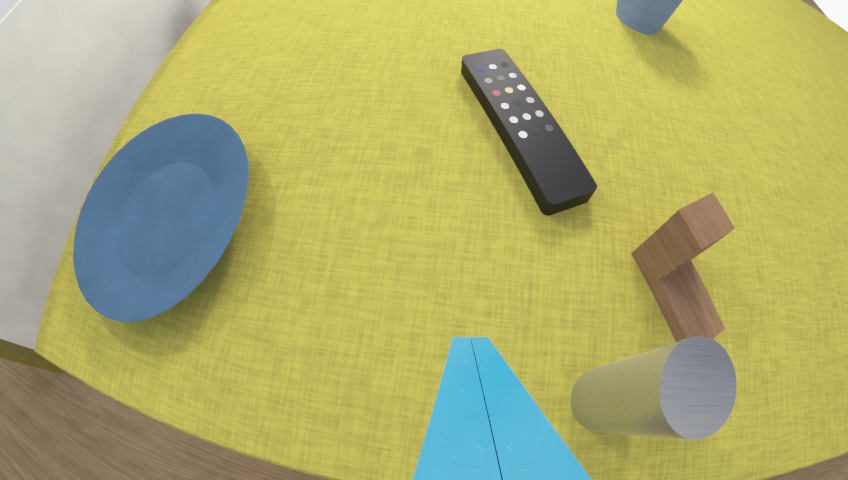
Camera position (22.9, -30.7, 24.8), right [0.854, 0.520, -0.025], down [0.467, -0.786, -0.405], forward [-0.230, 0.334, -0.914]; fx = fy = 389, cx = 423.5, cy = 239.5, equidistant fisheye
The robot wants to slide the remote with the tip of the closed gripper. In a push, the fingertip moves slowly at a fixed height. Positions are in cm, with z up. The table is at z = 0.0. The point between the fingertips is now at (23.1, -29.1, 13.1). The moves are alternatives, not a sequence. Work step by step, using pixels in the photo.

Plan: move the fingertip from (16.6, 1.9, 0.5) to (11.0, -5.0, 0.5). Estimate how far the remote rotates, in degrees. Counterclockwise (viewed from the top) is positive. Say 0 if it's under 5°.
Center of mass: (522, 120)
Path: (545, 52) to (464, 68)
Looking along the push, its line passes 7.9 cm right of the center of mass.
Pushing on the right turns it counterclockwise.
Answer: 31

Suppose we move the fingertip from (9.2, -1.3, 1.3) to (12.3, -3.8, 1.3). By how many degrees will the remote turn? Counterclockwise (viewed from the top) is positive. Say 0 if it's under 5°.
Center of mass: (522, 120)
Path: (466, 35) to (483, 59)
The line of the push goes through the center of mass.
That leaves almost no lever to turn it.
Answer: 0
